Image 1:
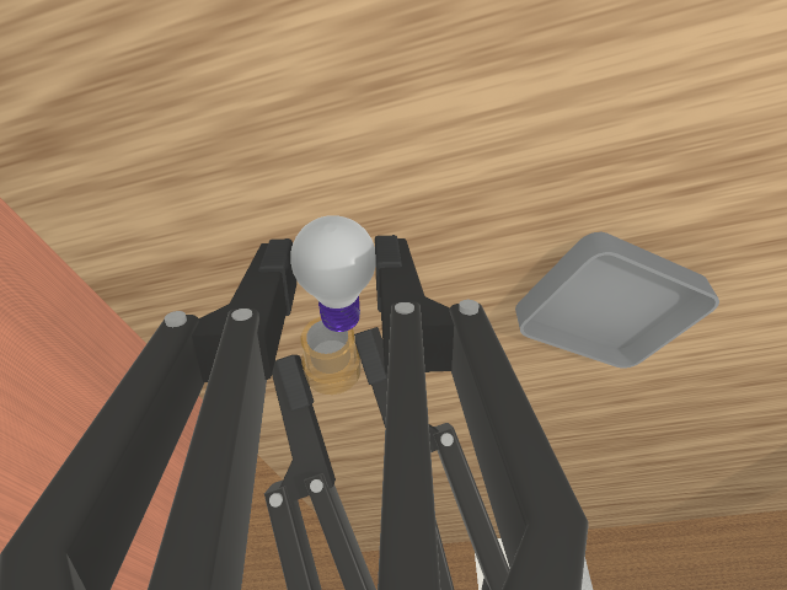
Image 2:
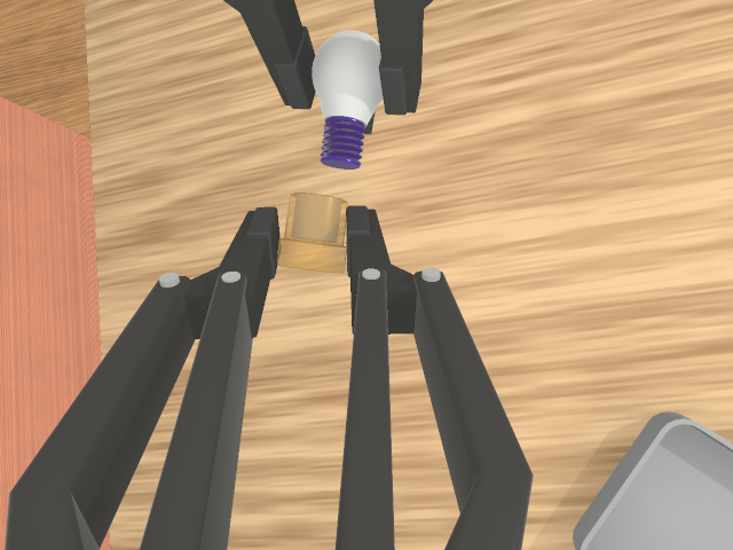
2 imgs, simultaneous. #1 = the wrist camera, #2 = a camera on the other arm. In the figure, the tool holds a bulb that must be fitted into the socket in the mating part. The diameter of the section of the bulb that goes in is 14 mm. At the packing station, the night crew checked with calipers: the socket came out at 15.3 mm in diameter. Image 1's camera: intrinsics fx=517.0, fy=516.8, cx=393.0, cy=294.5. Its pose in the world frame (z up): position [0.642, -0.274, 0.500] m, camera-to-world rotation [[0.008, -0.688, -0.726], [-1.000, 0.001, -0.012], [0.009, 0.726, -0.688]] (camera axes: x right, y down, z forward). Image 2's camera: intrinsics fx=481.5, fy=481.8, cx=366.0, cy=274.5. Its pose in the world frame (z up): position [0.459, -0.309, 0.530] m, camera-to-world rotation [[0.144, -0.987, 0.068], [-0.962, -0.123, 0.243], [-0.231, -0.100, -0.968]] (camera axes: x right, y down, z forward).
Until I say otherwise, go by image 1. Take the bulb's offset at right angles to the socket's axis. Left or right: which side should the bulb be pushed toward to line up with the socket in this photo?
left
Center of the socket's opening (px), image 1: (327, 336)
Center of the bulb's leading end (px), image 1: (340, 316)
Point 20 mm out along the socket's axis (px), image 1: (322, 302)
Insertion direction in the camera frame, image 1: [-0.01, 0.63, 0.78]
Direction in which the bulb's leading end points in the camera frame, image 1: [-0.01, 0.63, 0.78]
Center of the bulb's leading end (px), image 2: (340, 164)
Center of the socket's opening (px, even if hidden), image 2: (319, 198)
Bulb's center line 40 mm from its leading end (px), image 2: (355, 44)
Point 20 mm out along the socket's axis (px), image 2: (326, 138)
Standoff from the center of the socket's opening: 11.7 mm
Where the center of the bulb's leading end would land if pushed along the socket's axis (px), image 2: (335, 199)
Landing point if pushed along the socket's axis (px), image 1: (343, 335)
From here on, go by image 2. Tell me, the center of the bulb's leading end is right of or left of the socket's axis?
Right
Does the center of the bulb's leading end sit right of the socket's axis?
Yes
